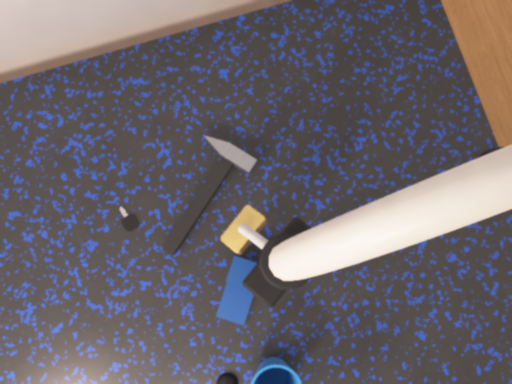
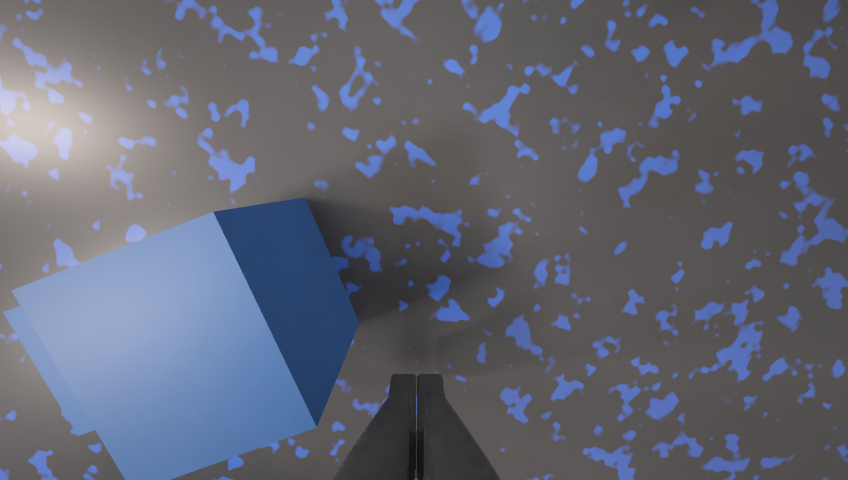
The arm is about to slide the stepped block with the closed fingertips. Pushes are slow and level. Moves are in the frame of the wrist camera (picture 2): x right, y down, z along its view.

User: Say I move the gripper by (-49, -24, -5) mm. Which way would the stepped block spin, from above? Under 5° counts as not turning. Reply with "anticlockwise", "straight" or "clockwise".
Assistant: anticlockwise

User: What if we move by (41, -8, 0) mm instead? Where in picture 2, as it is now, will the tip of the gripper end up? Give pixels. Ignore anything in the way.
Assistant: (540, 371)
